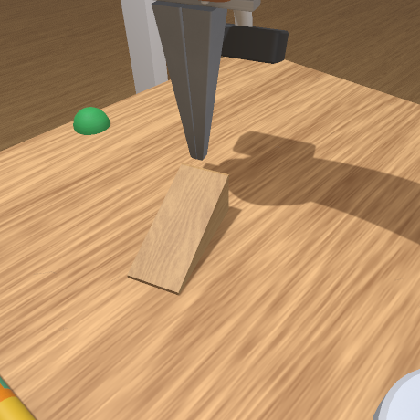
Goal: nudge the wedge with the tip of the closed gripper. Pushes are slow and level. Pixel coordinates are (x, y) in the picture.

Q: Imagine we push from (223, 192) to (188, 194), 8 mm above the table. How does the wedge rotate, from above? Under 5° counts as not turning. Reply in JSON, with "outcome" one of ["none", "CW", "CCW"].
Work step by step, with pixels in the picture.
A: In the picture, it goes mostly left.
The center of mass is at (188, 218). Projected to the push's height, it's at (189, 222).
The push's line passes above the center of mass.
Pushing left, above the center of mass, turns it counterclockwise.
Answer: {"outcome": "CCW"}
